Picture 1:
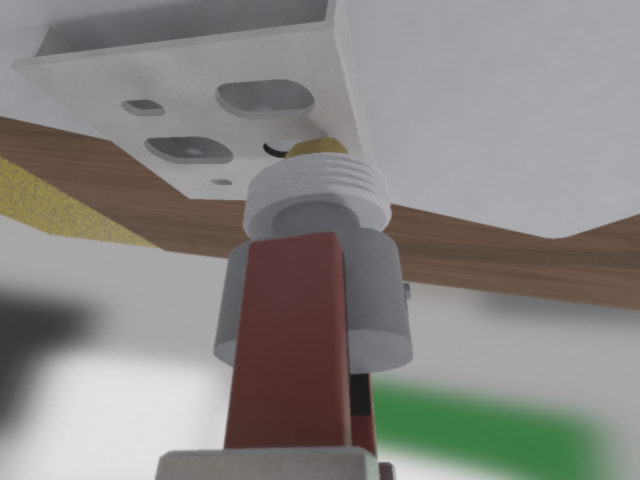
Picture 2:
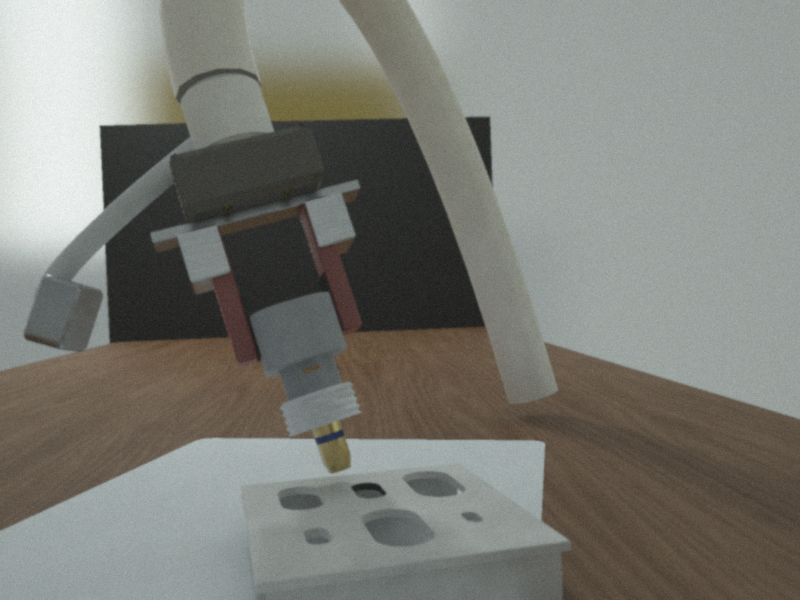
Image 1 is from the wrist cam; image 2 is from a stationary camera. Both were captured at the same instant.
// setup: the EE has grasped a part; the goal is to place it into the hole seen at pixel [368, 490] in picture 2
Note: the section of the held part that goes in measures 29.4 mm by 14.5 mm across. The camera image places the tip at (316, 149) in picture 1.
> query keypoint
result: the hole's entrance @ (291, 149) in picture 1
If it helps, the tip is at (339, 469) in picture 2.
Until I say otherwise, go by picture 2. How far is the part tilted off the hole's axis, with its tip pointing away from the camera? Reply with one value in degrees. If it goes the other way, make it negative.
-10

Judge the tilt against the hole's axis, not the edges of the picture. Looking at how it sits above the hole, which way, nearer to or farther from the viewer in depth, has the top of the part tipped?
Away from the viewer

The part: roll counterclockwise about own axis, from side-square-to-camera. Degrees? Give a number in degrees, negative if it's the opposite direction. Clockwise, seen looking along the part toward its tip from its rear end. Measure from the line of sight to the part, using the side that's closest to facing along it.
+7

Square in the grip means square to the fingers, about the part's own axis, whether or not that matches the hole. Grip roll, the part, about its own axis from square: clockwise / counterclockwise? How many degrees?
0°

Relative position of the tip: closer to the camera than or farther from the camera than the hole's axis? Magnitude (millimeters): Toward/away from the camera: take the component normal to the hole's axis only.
farther, 14.7 mm

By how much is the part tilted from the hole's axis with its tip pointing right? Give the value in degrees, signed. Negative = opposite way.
+16

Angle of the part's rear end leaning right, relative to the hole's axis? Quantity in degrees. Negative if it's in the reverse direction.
-16
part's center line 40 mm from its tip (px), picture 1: (315, 219)
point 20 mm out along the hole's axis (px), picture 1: (285, 185)
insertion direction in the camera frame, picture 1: [0.14, -0.94, 0.30]
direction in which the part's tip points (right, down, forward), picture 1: [0.00, -0.83, 0.56]
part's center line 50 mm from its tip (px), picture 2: (312, 382)
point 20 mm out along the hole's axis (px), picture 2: (367, 452)
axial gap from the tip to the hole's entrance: 7.9 mm
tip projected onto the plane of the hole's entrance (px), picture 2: (340, 484)
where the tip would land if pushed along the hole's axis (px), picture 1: (318, 134)
